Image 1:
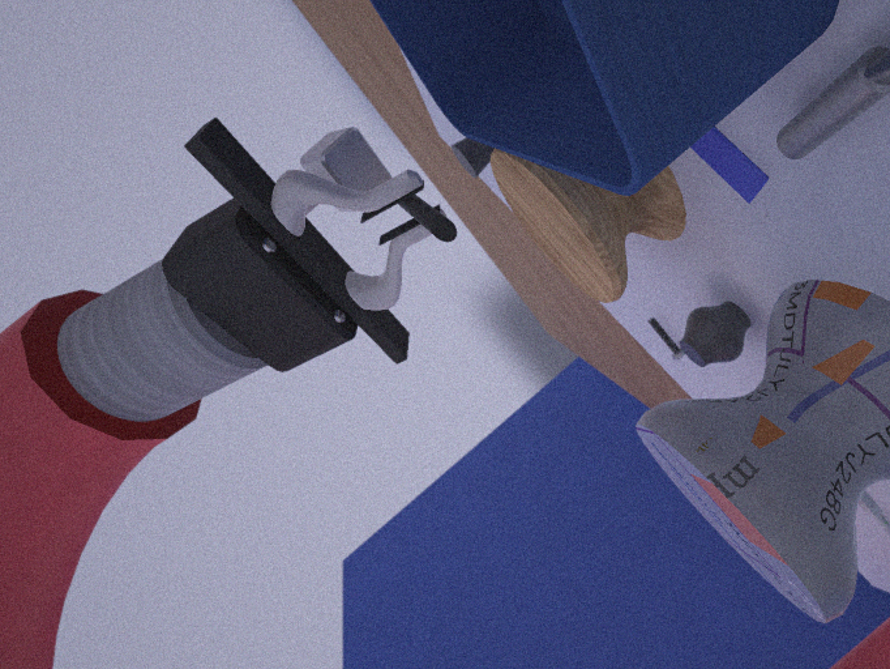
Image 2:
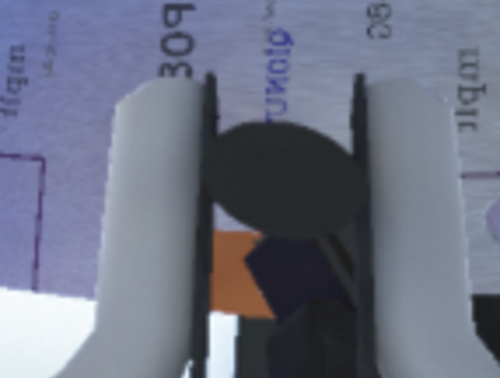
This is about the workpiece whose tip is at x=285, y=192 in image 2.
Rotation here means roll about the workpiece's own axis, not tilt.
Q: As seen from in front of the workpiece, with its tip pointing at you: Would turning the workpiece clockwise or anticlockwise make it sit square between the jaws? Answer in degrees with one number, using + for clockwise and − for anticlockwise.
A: +16
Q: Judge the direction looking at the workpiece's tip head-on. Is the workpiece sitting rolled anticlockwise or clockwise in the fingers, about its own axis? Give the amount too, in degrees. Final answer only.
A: anticlockwise, 16°
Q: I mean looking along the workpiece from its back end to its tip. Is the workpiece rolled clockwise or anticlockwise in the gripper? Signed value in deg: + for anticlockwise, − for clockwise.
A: -16
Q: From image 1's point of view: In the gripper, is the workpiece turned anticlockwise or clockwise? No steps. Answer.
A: anticlockwise
